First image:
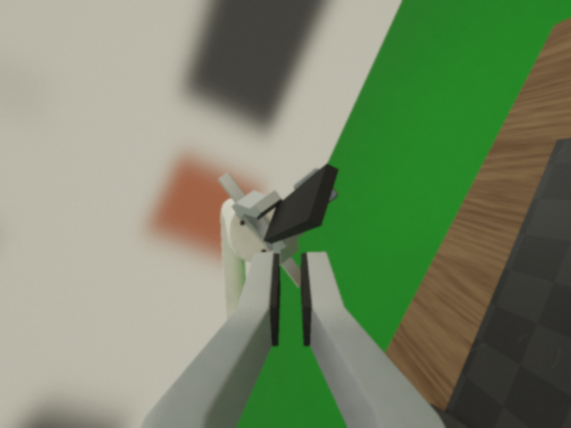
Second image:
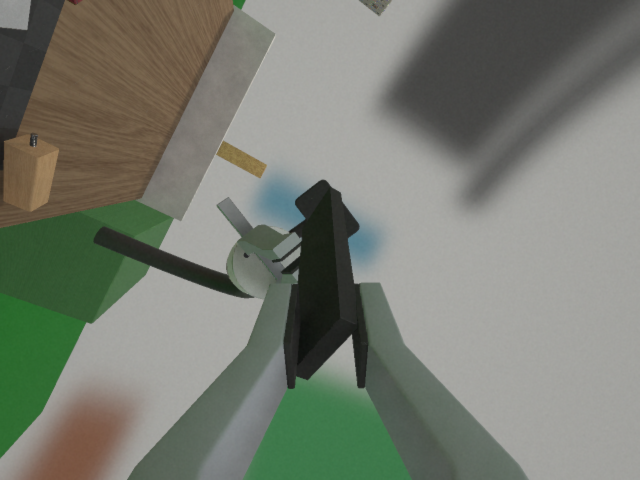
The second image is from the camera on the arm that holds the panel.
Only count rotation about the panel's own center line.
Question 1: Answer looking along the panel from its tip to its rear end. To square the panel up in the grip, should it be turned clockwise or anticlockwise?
Clockwise

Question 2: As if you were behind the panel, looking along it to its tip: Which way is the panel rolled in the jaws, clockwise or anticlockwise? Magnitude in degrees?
Clockwise, 32°

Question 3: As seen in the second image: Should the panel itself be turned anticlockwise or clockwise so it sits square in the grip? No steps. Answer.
Anticlockwise
